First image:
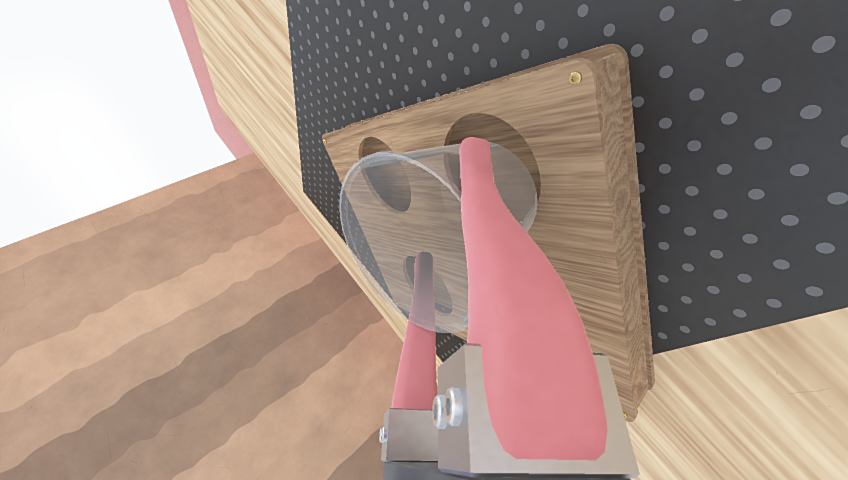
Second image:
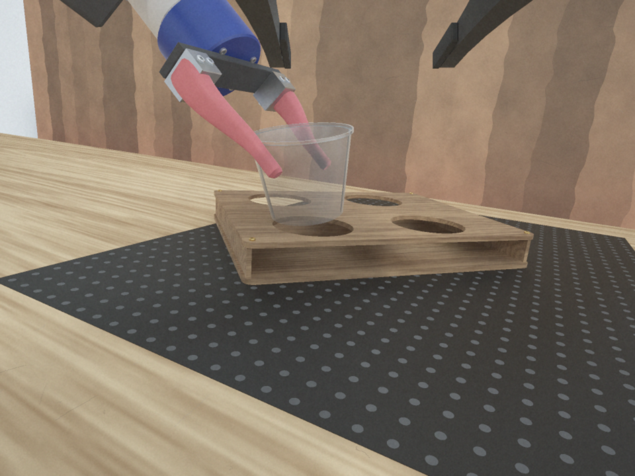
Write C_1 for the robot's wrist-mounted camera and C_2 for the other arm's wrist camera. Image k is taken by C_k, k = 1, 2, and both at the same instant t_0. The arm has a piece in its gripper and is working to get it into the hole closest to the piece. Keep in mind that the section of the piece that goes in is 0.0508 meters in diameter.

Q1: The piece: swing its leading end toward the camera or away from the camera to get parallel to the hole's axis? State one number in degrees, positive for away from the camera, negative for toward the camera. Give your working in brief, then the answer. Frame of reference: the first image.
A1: Leading end at [484, 195]
50 mm back along its center line: [416, 242]
If it were straight, that would be at [404, 250]
The difference has a component of 11.9 px toward the camera
At about 1.19 px/mm, that's 11.9 / 1.19 = 10.0 mm
Its back end leans asin(10.0 / 50) = 12° that way, so its leading end points away from the camera
Final answer: -12

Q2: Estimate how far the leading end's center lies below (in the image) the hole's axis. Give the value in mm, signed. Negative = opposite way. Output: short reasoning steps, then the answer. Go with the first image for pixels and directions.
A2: Leading end at [484, 195], hole at [486, 173]
Gap along the axis ≈ 7.7 mm
Pushed straight in, it lands at [494, 189]
Its miss has a component of 17.1 px down in the image
Scale that way ≈ 2.1 px/mm
Offset = 17.1 / 2.1 = 8.1 mm
Final answer: 8.1
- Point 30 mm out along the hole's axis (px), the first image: [442, 201]
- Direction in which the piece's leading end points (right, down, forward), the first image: [0.62, -0.42, 0.66]
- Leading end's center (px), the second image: [307, 212]
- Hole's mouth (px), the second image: [313, 225]
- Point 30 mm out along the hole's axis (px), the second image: [316, 182]
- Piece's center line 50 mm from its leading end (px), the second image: [301, 141]
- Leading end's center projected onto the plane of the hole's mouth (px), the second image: [306, 222]
